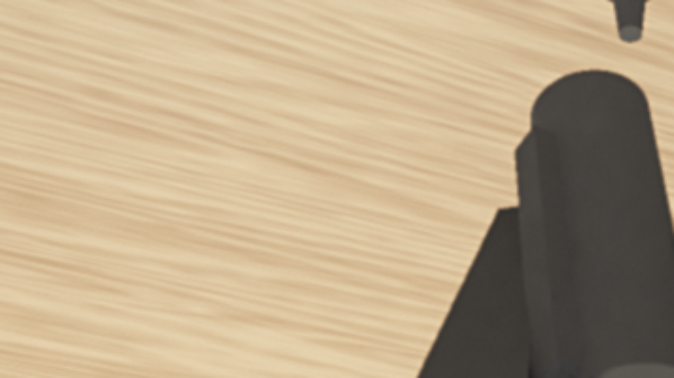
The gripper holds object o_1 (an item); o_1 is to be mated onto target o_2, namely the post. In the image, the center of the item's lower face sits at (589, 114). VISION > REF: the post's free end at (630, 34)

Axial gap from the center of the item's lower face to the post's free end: 10 mm
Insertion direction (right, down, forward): [-0.02, -0.70, 0.72]
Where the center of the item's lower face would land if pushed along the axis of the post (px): (589, 41)

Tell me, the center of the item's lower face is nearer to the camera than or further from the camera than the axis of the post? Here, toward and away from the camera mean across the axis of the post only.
Further

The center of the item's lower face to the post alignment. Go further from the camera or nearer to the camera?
Nearer

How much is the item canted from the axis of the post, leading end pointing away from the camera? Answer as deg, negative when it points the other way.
8

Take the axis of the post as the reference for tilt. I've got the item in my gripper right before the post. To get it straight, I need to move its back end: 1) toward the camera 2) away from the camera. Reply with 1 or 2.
2

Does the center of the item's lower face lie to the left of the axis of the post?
Yes

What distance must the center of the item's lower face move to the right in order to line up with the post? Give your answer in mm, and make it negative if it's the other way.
4
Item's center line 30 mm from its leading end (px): (624, 342)

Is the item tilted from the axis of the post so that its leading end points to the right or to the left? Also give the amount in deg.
Left, 6°

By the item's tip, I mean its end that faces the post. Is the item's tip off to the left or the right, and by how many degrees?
The left, 6°
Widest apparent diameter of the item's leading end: 120 px
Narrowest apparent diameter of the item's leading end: 90 px
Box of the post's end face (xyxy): [618, 25, 642, 43]
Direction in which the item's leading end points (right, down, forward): [-0.11, -0.59, 0.80]
